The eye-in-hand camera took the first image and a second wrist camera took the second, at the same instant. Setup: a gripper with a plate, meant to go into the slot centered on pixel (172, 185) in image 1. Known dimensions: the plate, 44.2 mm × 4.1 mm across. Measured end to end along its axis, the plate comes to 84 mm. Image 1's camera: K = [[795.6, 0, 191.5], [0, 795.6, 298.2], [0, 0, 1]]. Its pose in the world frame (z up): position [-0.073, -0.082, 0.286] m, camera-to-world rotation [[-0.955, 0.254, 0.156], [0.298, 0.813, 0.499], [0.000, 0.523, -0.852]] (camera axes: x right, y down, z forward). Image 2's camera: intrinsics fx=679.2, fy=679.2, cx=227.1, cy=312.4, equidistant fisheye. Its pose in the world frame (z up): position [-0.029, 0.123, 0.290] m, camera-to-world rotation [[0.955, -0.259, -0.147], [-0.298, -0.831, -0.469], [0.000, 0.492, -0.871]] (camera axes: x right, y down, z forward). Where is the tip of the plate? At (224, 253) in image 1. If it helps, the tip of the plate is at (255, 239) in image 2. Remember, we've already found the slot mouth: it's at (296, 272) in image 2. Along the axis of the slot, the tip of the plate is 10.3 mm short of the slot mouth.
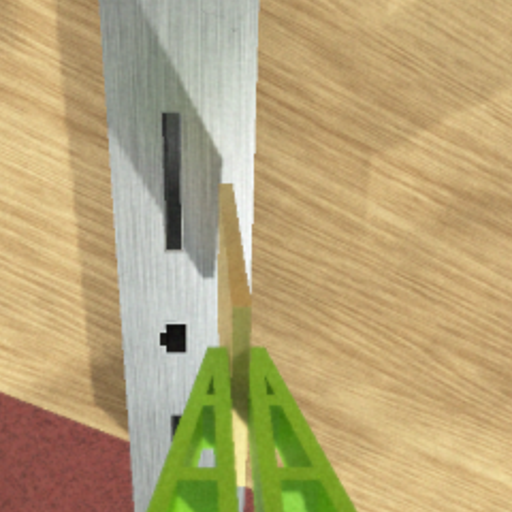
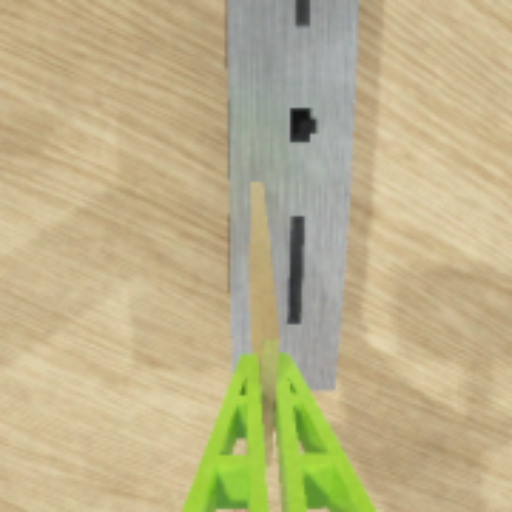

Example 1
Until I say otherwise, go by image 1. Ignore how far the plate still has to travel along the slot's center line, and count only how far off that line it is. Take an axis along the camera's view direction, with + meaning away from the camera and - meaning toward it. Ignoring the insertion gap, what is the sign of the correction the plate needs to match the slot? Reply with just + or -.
-

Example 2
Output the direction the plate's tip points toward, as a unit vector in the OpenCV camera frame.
[0.00, -0.42, 0.91]

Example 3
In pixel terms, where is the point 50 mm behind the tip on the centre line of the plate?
(231, 327)

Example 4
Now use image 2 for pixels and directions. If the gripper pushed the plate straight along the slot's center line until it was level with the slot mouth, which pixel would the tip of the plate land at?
(254, 228)

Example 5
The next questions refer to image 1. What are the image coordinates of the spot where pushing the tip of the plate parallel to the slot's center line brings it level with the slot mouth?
(223, 237)

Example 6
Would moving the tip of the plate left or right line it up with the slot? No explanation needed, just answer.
Left

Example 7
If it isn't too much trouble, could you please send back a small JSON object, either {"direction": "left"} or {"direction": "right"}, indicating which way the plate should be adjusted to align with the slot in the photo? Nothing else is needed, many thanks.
{"direction": "left"}

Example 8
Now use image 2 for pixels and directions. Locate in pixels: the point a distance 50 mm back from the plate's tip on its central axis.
(261, 326)

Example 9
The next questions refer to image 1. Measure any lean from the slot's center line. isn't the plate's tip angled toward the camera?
no

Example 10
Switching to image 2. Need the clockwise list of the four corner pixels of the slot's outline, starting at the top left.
(291, 217), (304, 217), (300, 324), (287, 324)

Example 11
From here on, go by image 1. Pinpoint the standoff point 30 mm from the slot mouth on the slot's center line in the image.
(169, 229)

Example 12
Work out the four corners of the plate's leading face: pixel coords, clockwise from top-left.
(219, 183), (233, 183), (230, 318), (217, 318)

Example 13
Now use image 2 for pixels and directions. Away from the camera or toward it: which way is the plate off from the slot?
toward

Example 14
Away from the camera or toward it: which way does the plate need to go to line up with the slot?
away
